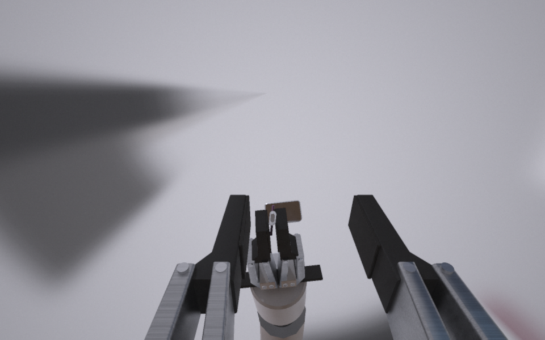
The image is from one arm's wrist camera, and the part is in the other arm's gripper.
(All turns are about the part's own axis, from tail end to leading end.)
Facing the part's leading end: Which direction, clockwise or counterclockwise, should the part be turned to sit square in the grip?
counterclockwise
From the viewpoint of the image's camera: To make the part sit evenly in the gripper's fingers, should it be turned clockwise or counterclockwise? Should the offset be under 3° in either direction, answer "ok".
counterclockwise
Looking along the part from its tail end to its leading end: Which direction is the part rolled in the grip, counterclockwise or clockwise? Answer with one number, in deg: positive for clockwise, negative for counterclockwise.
-10.1
